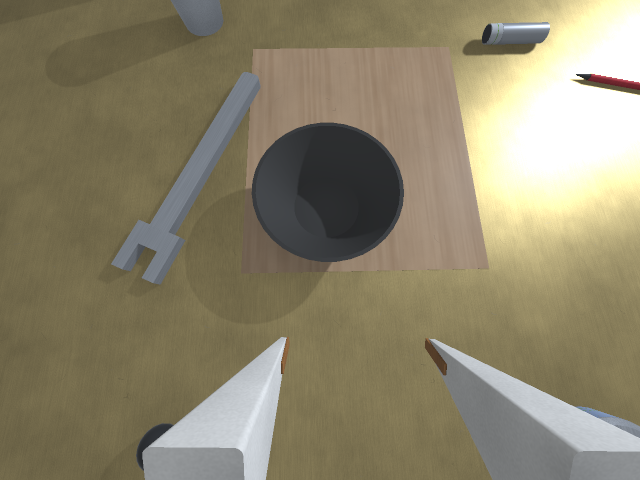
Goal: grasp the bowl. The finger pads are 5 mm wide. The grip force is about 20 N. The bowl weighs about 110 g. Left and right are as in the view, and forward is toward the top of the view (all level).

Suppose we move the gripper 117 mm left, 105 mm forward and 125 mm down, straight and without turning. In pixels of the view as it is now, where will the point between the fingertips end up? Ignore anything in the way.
(216, 217)

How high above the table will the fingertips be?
14 mm

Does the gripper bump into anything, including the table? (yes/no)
yes
